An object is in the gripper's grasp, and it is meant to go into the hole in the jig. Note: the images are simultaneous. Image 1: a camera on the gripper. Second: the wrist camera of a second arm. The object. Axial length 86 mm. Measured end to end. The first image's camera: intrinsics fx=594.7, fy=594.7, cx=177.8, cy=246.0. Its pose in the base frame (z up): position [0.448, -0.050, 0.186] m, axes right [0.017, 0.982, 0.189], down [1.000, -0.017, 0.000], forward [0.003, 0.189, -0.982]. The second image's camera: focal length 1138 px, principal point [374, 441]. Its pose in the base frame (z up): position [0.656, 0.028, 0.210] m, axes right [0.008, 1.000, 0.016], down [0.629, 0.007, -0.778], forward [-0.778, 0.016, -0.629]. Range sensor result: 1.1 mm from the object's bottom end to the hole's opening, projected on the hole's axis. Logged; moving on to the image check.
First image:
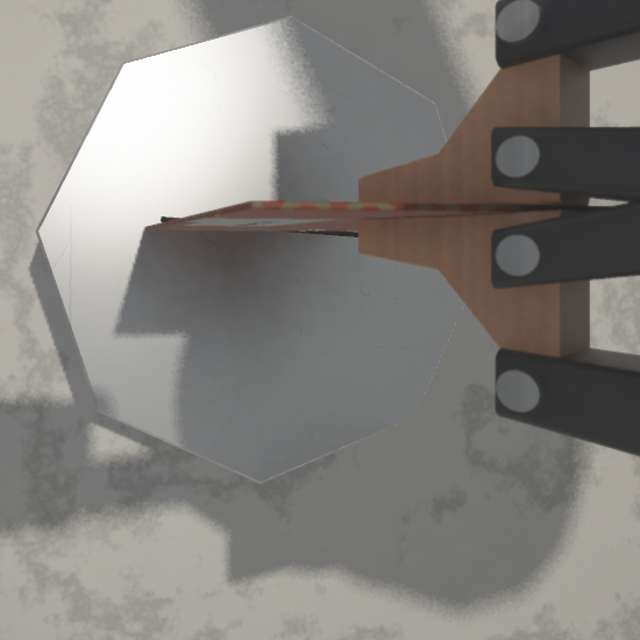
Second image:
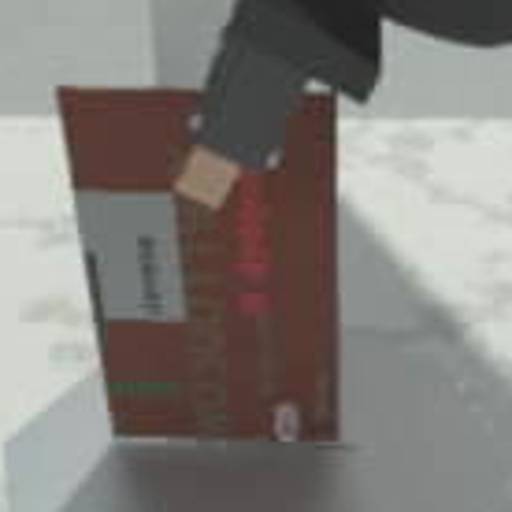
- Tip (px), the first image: [248, 229]
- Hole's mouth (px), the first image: [263, 227]
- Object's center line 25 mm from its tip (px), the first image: [284, 225]
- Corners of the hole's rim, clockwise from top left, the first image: [164, 216], [357, 232], [356, 237], [164, 222]
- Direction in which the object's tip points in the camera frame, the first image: [-0.19, 0.00, 0.98]
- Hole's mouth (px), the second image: [245, 441]
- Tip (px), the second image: [226, 439]
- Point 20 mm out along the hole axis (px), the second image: [240, 373]
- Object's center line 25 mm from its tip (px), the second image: [218, 352]
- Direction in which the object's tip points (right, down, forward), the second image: [-0.02, 0.78, 0.63]
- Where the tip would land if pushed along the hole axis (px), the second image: [226, 442]
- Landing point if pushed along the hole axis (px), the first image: [247, 229]

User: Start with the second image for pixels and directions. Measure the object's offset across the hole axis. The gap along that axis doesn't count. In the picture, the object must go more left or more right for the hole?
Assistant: More right

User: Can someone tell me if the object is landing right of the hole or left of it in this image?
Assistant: It's landing left of it.

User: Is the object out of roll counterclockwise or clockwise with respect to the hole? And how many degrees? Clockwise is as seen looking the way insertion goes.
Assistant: 4.0° counterclockwise
